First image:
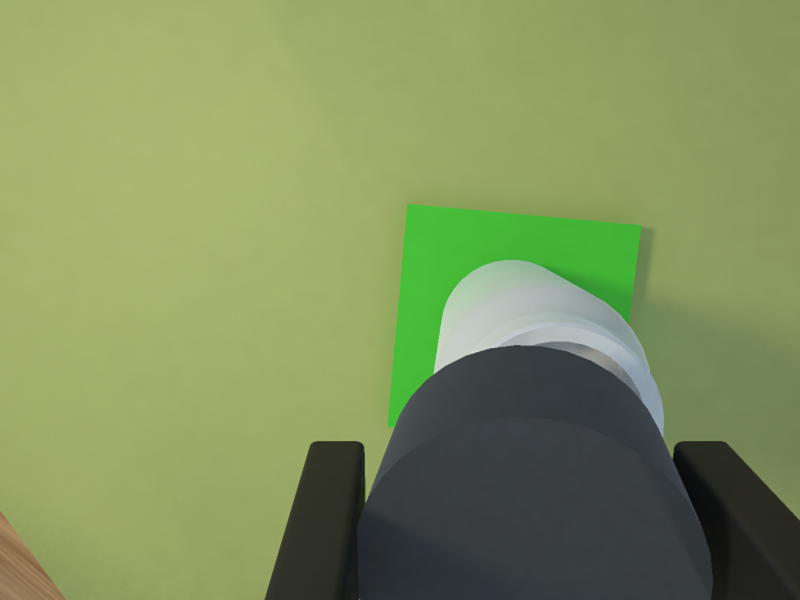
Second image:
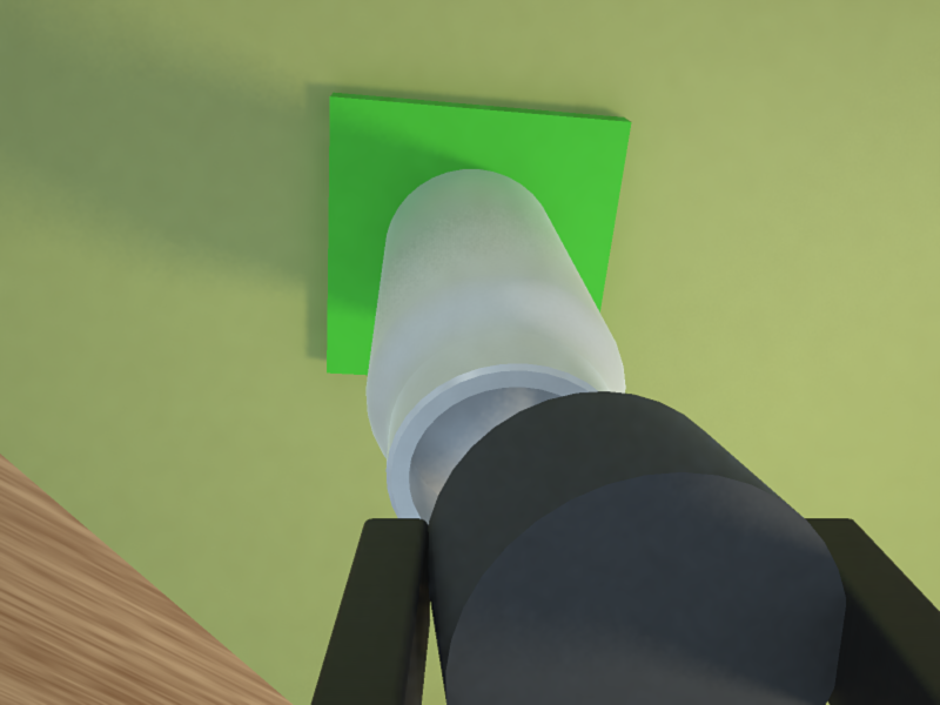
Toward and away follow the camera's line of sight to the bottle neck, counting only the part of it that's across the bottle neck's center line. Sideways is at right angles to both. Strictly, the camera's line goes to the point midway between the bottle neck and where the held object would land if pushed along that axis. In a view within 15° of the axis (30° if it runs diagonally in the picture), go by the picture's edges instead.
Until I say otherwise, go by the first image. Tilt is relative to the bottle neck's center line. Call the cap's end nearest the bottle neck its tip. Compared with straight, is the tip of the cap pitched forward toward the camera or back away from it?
The tip is pitched forward toward the camera.
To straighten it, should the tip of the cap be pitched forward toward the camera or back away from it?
The tip should be pitched back away from the camera.
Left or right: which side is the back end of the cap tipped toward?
Left
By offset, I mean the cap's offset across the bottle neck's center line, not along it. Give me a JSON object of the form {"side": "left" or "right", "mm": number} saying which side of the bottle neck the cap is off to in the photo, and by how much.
{"side": "left", "mm": 9}
